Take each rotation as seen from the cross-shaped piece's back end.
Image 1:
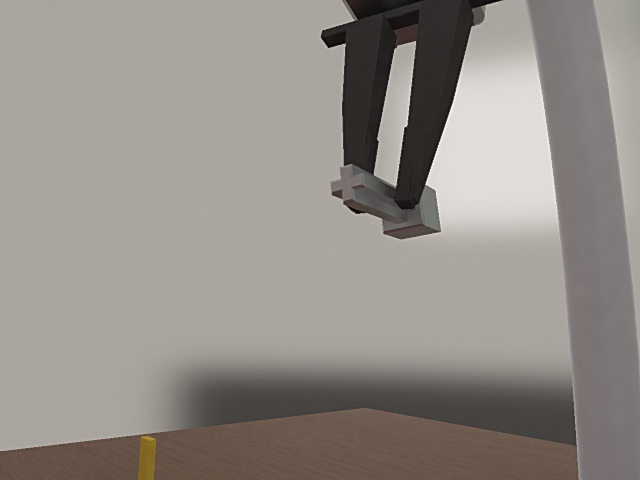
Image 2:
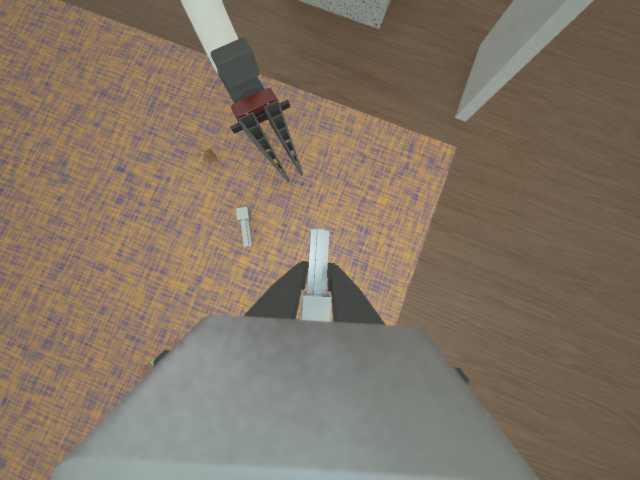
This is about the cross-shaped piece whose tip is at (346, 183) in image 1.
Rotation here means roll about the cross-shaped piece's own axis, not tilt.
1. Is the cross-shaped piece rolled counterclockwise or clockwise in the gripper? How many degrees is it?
7° clockwise
